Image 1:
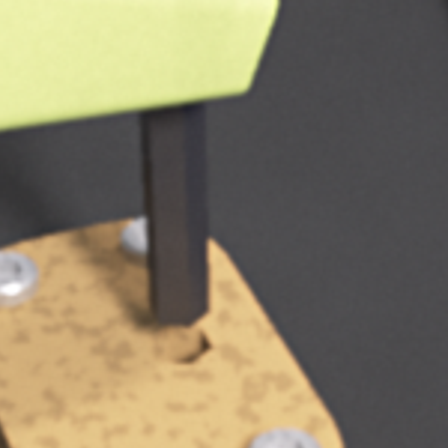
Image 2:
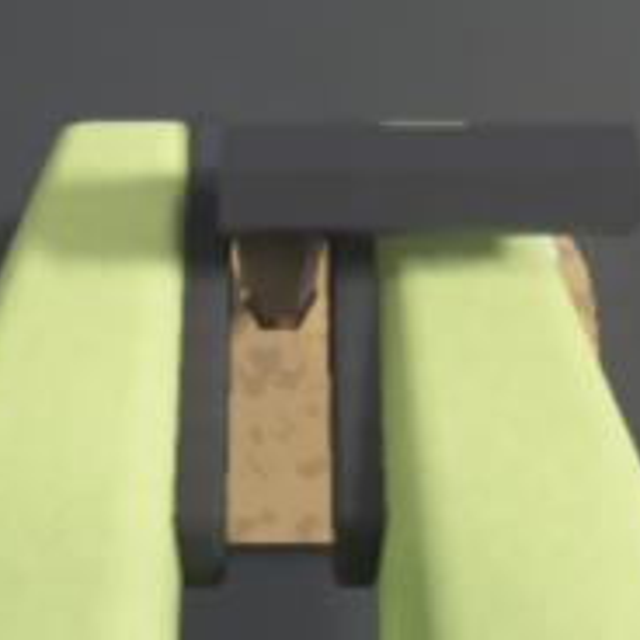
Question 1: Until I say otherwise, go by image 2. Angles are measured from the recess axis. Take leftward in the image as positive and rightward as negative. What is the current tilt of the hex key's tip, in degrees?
2°
